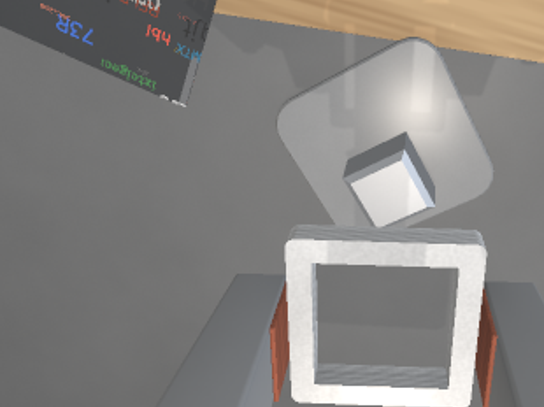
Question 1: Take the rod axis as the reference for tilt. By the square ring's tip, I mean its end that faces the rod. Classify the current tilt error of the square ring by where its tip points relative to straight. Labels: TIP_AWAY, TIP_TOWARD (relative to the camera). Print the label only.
TIP_AWAY
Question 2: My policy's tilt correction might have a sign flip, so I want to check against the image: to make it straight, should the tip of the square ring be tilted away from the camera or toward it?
The tip should be tilted toward the camera.
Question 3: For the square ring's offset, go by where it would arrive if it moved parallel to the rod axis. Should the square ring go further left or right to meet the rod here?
left
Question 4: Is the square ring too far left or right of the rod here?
right
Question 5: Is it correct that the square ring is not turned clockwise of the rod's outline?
No
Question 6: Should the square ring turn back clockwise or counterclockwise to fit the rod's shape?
counterclockwise
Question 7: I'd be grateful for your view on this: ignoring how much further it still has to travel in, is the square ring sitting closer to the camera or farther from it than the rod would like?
closer
